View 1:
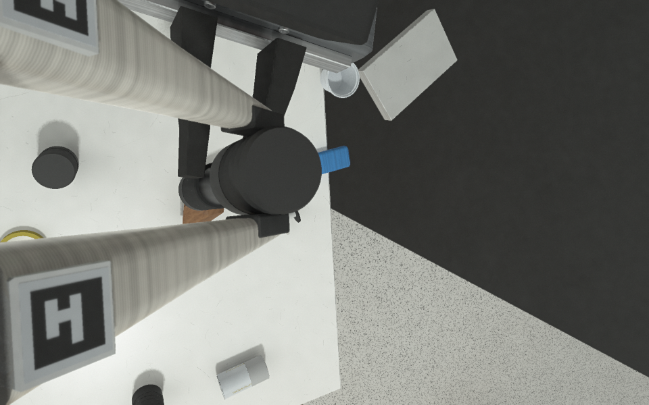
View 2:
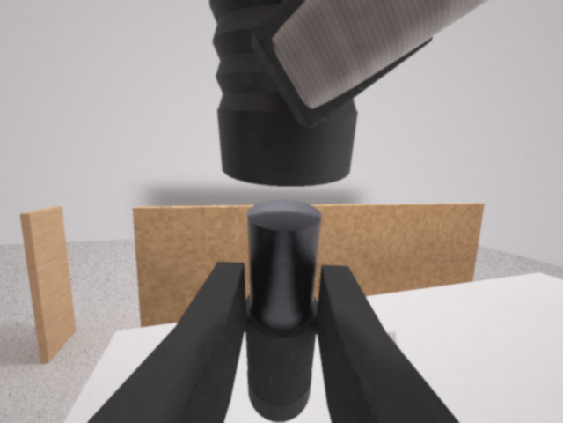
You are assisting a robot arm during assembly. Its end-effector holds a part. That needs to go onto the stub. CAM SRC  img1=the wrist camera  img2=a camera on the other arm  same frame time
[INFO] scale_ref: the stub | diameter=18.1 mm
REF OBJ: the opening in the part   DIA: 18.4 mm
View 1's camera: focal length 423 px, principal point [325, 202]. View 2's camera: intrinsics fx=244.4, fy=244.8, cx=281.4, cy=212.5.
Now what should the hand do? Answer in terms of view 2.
It's lined up and straight, so push it straight on.

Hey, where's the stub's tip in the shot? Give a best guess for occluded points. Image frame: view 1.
[237, 180]

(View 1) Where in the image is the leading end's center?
[246, 178]

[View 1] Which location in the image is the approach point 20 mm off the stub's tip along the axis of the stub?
[254, 176]

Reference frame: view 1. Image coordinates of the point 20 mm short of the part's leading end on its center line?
[265, 173]

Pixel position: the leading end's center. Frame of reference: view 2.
[285, 167]

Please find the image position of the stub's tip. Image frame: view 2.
[284, 213]

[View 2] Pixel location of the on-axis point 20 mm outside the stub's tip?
[286, 126]

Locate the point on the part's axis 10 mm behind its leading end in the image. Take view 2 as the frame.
[286, 120]

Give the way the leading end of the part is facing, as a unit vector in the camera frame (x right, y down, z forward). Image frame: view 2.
[-0.02, 0.91, 0.41]

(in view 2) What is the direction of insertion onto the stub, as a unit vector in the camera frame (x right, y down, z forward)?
[-0.02, 0.91, 0.41]

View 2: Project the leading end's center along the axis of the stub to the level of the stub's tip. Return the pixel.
[284, 212]

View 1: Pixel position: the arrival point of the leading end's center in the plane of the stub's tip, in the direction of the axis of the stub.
[237, 180]
